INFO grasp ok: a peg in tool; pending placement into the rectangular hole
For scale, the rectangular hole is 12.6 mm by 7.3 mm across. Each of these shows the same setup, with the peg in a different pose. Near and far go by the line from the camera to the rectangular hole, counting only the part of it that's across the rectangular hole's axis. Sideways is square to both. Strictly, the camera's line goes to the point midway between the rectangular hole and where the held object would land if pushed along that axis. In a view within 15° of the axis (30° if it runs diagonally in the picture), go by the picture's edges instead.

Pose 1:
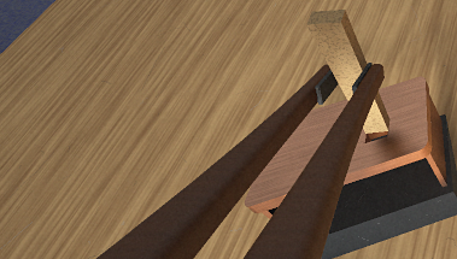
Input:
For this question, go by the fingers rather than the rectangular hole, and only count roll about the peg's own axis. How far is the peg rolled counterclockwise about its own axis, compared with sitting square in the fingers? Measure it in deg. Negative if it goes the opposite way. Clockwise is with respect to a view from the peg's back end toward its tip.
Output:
5.5

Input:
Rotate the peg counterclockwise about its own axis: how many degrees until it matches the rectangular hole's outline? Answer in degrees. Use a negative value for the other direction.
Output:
6.6

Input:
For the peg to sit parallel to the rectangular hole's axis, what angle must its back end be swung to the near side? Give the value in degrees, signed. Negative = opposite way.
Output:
-16.1
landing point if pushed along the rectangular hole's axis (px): (381, 132)

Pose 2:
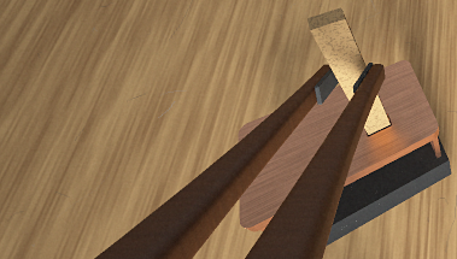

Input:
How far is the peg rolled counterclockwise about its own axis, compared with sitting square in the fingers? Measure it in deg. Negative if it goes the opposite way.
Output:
28.6

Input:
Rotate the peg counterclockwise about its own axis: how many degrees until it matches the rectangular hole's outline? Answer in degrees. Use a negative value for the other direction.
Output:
0.0
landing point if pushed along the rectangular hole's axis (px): (377, 124)

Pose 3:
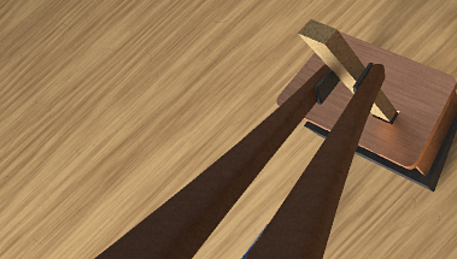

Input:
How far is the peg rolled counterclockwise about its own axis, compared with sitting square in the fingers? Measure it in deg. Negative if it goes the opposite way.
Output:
-23.4

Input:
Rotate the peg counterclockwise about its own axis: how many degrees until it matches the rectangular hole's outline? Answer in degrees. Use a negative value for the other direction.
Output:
0.0

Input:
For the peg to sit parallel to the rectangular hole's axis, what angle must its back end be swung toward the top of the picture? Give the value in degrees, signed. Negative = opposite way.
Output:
0.0
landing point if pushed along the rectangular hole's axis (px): (385, 114)

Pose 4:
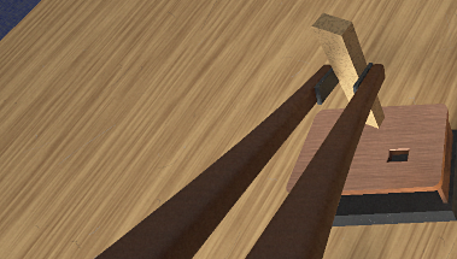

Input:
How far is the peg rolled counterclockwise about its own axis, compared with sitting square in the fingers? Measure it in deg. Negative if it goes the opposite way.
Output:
-17.6

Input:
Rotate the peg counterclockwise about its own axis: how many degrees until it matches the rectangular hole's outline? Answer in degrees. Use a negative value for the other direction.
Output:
17.6

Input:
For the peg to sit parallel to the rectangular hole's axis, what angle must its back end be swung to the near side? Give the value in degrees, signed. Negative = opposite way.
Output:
-9.9
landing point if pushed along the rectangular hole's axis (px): (392, 152)

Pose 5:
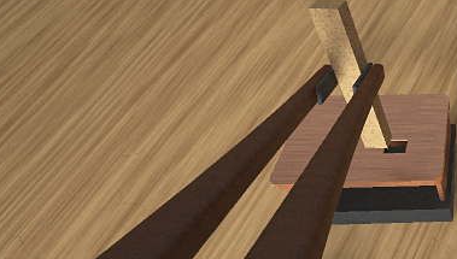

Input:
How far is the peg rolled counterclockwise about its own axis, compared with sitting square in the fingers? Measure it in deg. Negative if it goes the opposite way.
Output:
-6.5

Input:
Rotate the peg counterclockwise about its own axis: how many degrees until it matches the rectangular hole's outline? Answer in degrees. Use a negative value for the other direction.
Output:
6.1

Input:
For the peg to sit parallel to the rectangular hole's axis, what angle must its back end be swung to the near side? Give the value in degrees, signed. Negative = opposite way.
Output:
9.3
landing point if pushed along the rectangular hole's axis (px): (388, 162)

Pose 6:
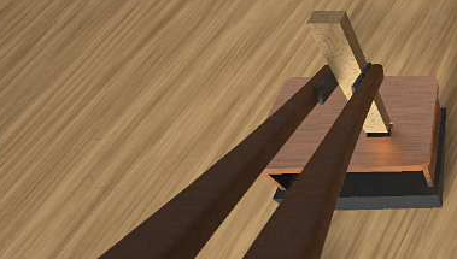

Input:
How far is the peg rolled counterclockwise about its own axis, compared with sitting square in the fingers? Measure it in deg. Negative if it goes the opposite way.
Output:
0.0

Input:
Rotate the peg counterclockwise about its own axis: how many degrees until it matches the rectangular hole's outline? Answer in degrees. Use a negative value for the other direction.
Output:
0.0

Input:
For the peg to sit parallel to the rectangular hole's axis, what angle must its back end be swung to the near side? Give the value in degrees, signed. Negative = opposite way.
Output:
0.0
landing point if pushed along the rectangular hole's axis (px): (379, 129)

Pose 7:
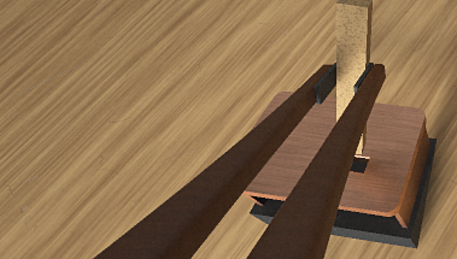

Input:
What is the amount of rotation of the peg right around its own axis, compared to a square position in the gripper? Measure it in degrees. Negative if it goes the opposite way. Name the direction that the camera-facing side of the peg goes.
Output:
1.5

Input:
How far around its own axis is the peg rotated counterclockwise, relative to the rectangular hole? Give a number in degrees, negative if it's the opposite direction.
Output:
8.6

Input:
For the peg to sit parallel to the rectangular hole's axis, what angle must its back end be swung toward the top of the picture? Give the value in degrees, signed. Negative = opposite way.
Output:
-15.6
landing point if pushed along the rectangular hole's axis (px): (357, 157)

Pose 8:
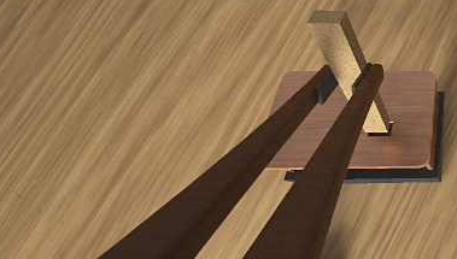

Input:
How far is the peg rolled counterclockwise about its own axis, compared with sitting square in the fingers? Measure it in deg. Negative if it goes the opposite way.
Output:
-0.5

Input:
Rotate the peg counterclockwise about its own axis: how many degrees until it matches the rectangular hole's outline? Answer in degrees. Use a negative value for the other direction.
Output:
0.5

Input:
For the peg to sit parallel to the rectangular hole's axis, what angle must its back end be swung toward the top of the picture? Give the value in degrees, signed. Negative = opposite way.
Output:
-12.5
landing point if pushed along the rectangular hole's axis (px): (382, 131)
